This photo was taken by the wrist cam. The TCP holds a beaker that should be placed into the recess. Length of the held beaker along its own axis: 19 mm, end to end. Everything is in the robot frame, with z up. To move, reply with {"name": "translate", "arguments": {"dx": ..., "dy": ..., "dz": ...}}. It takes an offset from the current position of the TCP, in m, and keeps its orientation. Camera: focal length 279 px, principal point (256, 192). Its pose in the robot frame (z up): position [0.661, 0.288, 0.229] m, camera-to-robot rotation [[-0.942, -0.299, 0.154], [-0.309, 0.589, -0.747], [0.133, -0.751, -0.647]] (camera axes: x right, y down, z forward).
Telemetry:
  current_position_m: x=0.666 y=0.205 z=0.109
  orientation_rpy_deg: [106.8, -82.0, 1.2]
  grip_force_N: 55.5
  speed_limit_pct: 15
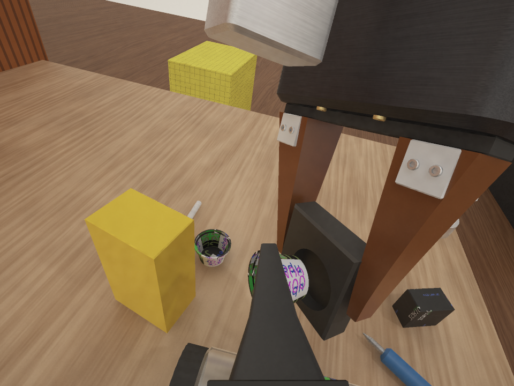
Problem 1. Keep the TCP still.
{"name": "translate", "arguments": {"dx": 0.000, "dy": 0.000, "dz": 0.000}}

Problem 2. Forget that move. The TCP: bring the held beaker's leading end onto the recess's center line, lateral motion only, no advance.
{"name": "translate", "arguments": {"dx": 0.000, "dy": 0.001, "dz": -0.005}}

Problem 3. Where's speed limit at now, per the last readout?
15%
